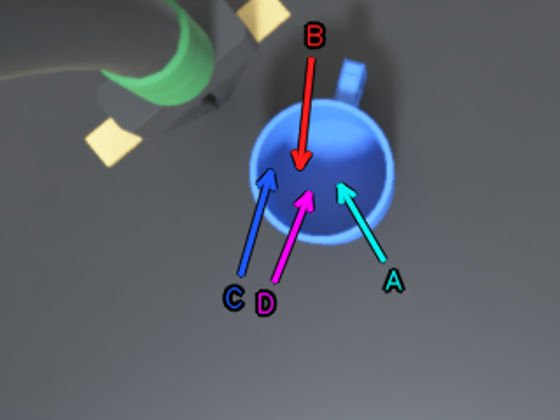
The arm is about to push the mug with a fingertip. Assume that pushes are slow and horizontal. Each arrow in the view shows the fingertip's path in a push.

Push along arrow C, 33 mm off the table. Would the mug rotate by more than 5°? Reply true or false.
true
